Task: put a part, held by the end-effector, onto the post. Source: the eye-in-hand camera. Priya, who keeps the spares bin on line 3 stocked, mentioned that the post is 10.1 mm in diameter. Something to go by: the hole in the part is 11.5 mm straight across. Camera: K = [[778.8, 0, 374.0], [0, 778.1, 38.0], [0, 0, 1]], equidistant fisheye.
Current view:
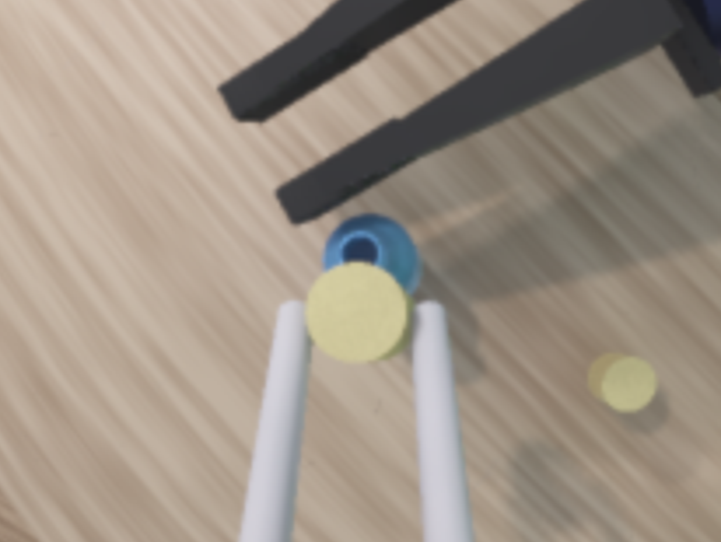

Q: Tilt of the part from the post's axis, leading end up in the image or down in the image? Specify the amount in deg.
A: 4° down

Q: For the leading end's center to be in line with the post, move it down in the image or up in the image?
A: up

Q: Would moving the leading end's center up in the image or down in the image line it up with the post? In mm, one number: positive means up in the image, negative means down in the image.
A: 13.9
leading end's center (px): (374, 319)
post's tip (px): (359, 253)
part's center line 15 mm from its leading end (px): (362, 315)
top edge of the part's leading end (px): (374, 277)
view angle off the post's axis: 7°
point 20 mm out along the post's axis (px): (348, 247)
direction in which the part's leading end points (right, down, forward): [0.12, 0.39, 0.91]
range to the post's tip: 17.4 cm

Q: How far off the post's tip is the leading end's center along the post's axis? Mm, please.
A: Unclear when looking along the axis: about 26 to 45 mm. A side view would settle it.
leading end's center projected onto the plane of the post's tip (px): (387, 316)
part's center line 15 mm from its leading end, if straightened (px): (365, 321)
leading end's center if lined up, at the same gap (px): (341, 243)
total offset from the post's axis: 15.2 mm
